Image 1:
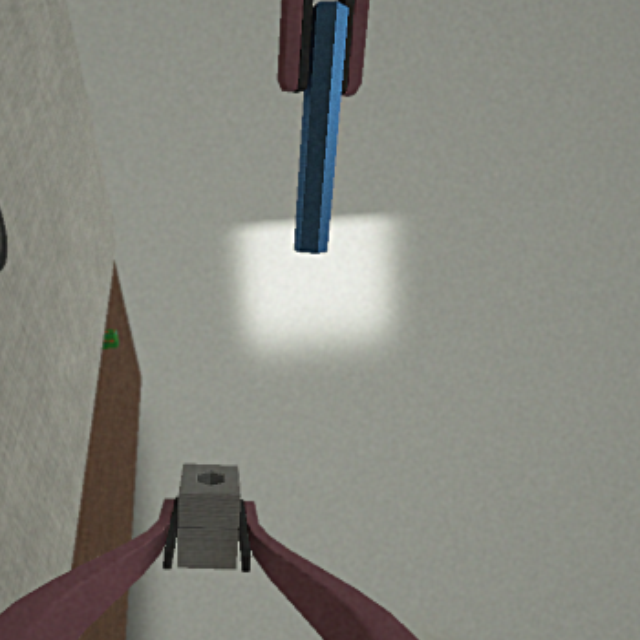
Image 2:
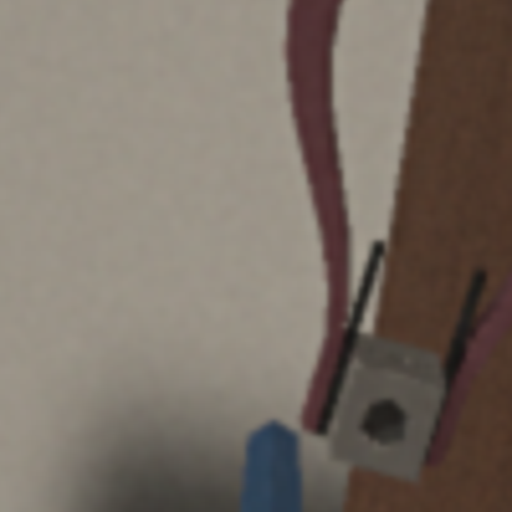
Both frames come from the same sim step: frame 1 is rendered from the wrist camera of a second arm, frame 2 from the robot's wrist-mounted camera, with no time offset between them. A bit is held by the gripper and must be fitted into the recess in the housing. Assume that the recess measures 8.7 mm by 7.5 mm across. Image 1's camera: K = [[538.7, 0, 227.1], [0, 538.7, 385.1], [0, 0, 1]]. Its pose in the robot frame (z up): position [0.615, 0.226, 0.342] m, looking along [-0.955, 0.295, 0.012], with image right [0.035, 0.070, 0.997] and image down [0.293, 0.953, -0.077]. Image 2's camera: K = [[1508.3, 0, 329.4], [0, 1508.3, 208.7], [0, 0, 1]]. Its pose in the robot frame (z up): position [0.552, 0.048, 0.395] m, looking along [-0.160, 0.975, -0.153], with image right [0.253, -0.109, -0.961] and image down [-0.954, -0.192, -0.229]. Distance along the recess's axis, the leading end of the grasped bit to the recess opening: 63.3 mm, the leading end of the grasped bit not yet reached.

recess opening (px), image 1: (210, 477)
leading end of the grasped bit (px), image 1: (310, 252)
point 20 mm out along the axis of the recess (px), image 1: (213, 410)
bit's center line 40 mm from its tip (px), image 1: (325, 51)
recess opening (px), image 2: (385, 423)
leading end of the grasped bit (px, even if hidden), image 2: (273, 447)
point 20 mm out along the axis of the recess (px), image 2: (389, 461)
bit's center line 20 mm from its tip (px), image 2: (271, 498)
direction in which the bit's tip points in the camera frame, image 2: [-0.02, -0.14, 0.99]
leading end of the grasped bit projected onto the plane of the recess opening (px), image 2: (289, 329)
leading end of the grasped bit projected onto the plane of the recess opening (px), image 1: (288, 500)
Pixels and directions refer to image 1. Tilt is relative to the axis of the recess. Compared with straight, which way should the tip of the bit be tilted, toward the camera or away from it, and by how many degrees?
Toward the camera, 2°
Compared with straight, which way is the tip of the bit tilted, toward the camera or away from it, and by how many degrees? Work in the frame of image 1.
Away from the camera, 2°
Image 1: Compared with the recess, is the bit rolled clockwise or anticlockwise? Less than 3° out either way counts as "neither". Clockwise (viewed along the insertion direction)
anticlockwise
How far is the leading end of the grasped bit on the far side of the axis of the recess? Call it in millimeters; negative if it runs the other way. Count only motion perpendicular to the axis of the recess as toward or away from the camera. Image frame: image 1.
-9.8
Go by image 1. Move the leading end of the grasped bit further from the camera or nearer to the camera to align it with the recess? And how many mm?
further, 9.8 mm
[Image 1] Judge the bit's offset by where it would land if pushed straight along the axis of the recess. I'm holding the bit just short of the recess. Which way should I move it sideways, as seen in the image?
Left.
